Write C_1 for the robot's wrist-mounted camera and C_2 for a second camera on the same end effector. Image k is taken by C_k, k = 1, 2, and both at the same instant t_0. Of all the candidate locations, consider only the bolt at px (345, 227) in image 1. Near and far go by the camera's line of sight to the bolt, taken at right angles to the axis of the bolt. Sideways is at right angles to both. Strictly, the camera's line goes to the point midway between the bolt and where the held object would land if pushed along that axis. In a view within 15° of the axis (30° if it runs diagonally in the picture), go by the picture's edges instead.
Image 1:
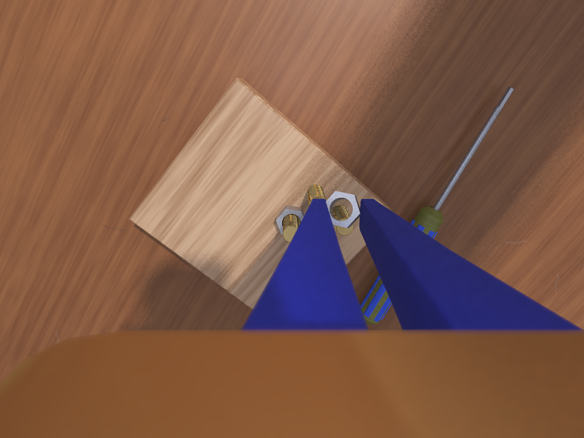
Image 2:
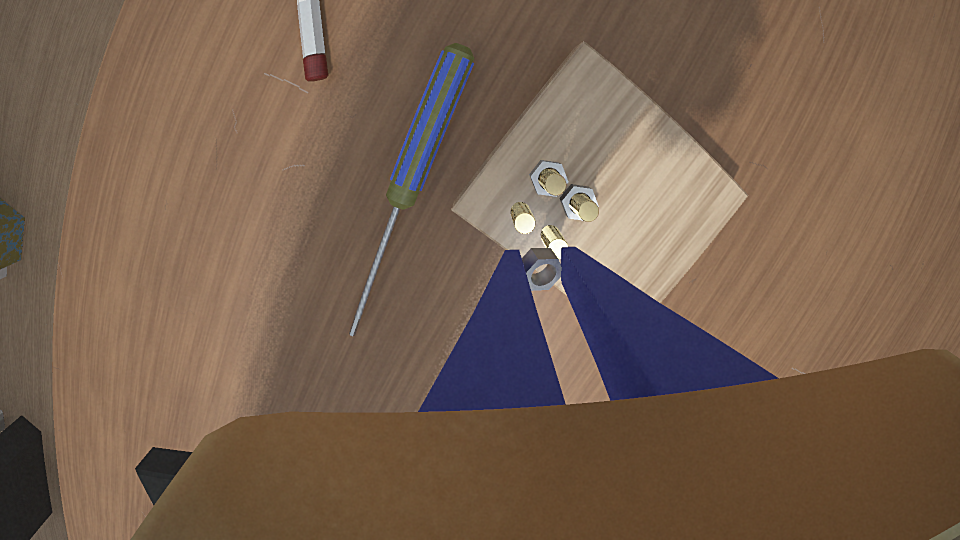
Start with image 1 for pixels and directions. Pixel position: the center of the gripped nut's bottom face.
(343,210)
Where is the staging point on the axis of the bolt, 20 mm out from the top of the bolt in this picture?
(351,244)
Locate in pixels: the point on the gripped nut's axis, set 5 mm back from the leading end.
(341,209)
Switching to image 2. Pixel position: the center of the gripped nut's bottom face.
(536,263)
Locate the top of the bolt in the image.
(524,223)
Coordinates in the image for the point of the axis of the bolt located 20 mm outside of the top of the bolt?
(530,237)
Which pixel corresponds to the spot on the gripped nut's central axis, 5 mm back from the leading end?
(541,271)
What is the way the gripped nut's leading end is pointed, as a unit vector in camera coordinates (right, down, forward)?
[-0.28, -0.60, 0.75]
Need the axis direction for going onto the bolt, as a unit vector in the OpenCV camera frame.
[0.00, -0.32, 0.95]
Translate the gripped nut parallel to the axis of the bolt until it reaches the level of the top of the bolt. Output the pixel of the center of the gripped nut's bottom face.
(532,253)
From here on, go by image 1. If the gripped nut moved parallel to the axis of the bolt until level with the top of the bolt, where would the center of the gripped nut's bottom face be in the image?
(340,202)
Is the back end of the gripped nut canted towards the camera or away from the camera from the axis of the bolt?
Towards
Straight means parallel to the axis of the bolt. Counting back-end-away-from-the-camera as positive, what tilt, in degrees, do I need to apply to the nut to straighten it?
25 degrees
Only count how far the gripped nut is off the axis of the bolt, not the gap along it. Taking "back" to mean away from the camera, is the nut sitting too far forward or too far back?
too far forward
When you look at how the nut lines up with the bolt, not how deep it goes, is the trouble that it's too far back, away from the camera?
No
